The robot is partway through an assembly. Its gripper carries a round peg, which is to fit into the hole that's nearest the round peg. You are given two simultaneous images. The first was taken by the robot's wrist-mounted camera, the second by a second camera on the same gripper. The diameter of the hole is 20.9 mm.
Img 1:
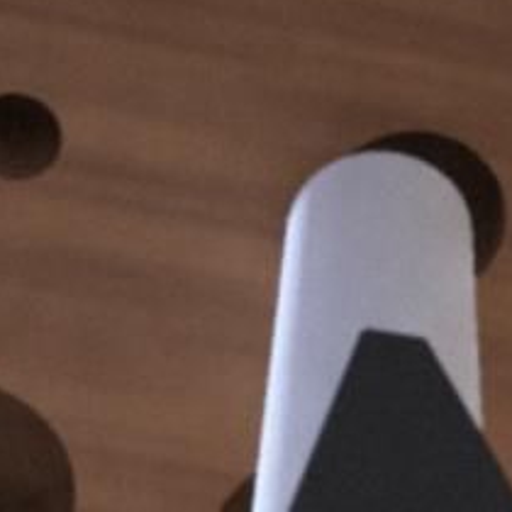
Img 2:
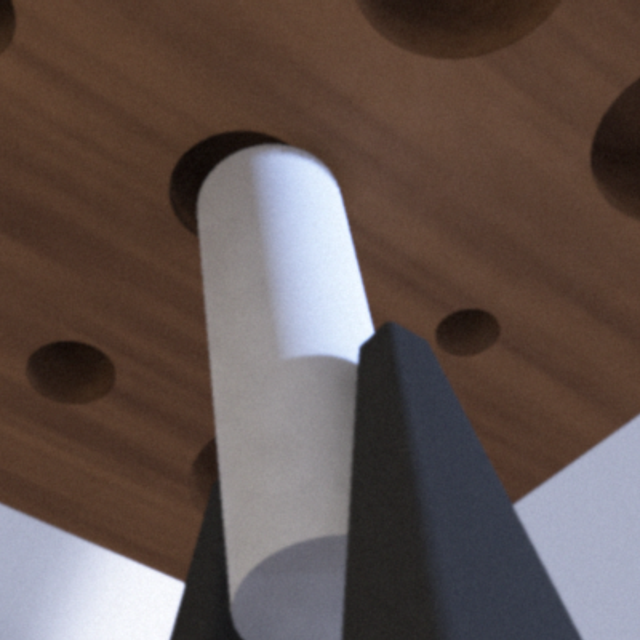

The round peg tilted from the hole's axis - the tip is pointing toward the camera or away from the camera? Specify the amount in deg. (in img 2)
Away, 3.8°
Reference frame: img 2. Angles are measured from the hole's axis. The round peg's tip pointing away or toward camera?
away
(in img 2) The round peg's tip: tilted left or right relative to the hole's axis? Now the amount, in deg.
Left, 3.6°
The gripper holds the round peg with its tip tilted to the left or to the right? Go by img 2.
The tip is tilted to the left.
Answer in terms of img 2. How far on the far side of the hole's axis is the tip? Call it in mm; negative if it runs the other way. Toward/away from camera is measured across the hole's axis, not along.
+1
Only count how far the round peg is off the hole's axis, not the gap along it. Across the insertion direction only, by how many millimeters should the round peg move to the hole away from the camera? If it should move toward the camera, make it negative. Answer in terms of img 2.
-1 mm
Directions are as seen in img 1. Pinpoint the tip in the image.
(379, 233)
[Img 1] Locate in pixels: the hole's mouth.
(413, 217)
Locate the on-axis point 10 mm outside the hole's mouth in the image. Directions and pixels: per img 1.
(416, 256)
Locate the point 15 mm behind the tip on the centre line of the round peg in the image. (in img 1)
(377, 306)
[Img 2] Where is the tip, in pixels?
(269, 207)
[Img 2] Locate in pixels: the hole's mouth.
(241, 192)
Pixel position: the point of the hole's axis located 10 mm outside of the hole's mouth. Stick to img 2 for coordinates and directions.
(242, 235)
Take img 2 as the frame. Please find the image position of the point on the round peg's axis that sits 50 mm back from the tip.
(308, 451)
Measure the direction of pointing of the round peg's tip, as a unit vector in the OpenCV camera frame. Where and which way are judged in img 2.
[-0.09, -0.65, 0.75]
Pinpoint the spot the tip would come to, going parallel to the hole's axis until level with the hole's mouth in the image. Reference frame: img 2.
(268, 197)
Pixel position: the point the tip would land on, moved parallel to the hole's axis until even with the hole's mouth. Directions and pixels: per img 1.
(379, 224)
